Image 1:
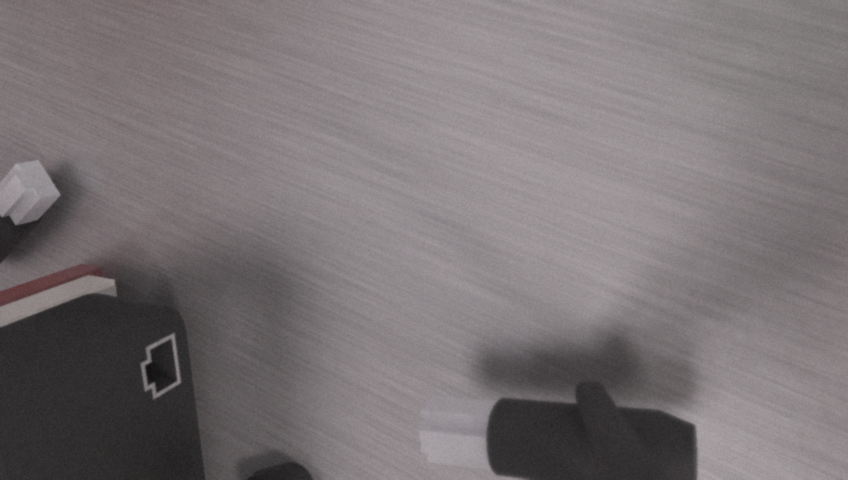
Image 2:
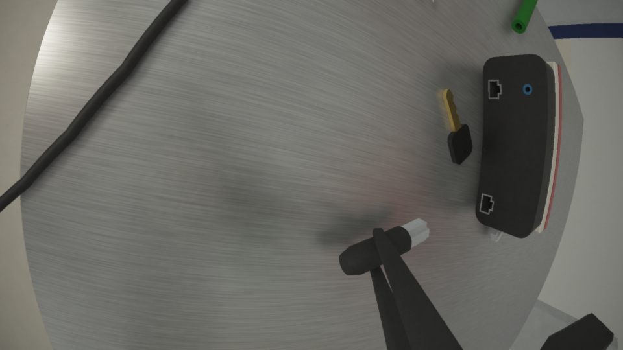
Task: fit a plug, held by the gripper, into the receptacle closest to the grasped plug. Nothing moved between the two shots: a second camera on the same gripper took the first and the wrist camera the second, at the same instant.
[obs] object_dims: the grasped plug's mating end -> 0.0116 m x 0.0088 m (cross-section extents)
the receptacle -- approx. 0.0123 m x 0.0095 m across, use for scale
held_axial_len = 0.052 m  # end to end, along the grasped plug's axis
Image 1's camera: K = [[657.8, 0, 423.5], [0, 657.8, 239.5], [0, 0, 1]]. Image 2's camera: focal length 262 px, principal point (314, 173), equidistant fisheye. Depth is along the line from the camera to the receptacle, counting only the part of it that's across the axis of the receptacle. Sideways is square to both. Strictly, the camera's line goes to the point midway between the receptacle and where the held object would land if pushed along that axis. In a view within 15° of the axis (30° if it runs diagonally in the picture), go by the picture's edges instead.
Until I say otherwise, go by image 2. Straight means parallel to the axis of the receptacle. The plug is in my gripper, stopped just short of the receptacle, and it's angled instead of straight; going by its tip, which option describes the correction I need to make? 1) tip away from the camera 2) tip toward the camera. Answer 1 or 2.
1
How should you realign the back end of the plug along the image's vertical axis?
Tilt it up
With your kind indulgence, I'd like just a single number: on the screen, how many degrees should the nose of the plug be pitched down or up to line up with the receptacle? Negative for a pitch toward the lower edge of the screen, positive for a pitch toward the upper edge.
-6°
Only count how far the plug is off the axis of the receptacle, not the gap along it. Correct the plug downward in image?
No
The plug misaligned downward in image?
Yes
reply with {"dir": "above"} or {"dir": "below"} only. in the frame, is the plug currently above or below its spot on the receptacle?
{"dir": "below"}
